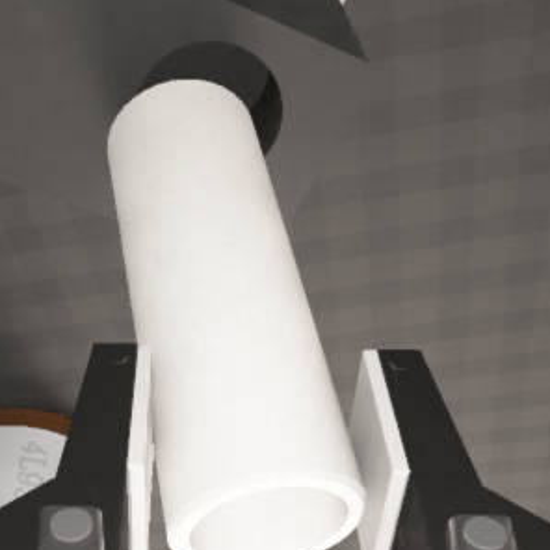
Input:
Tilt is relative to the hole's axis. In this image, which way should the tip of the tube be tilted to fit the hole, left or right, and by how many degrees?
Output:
Right, 6 degrees

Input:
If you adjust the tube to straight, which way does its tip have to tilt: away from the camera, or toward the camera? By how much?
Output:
Away from the camera, 12 degrees

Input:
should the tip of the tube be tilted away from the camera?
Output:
yes

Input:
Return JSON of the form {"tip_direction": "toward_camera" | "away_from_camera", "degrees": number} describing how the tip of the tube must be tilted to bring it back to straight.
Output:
{"tip_direction": "away_from_camera", "degrees": 12}

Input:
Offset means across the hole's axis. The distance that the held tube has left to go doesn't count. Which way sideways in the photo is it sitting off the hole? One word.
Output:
left

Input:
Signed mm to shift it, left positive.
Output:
-6.0 mm

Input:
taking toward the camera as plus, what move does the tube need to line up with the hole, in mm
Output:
+2.4 mm
